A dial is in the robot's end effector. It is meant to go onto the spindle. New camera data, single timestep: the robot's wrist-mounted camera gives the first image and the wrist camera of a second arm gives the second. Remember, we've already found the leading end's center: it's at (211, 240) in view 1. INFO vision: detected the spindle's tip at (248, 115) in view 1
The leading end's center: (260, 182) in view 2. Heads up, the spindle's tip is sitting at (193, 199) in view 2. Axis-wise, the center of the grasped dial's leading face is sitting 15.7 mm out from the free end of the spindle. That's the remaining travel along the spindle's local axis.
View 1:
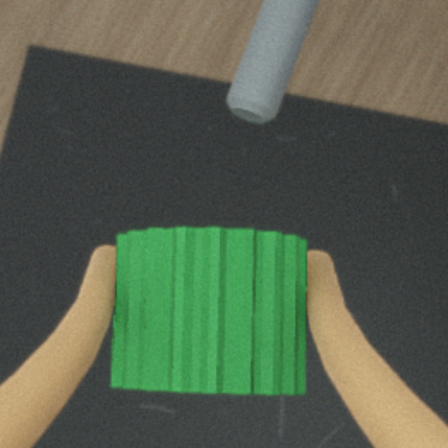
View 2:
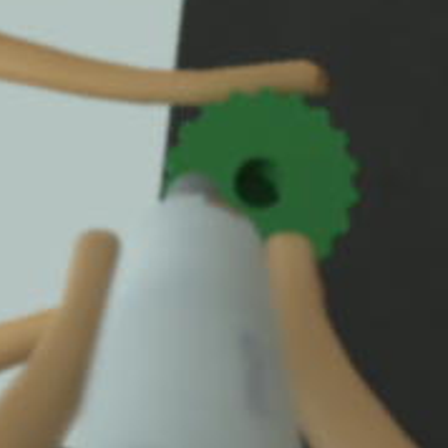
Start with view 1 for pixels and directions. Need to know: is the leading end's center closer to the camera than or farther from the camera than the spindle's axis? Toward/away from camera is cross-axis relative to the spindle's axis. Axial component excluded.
Farther

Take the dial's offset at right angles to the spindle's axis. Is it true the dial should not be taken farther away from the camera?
Yes

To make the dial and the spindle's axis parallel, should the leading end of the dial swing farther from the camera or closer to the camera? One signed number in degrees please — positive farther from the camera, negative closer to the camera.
-1

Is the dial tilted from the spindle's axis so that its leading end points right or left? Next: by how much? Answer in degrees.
19° left

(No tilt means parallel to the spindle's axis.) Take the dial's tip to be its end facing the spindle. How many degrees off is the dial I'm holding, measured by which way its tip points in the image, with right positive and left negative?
-19°

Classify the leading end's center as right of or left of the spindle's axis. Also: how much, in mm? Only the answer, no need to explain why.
1.2 mm right

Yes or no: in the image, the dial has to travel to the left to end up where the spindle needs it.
Yes
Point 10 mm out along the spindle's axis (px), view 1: (221, 187)
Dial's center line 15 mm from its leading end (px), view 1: (208, 351)
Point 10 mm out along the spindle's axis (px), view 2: (194, 183)
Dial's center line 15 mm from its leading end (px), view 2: (255, 197)
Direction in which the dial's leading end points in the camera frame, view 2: [-0.08, -0.10, -0.99]
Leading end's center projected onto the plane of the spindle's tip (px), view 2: (265, 207)
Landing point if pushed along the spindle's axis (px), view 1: (250, 134)
